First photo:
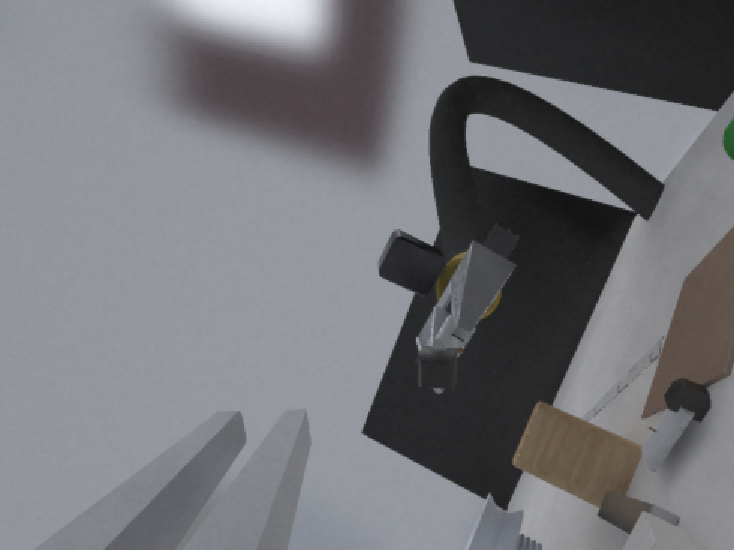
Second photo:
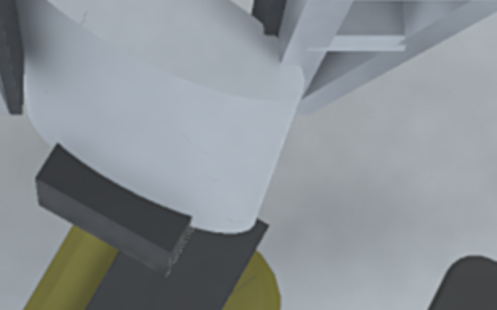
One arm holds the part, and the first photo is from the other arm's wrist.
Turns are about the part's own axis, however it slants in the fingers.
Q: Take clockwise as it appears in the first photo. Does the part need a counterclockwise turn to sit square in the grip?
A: no
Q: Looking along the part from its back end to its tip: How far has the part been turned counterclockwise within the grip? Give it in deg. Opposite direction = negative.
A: -30
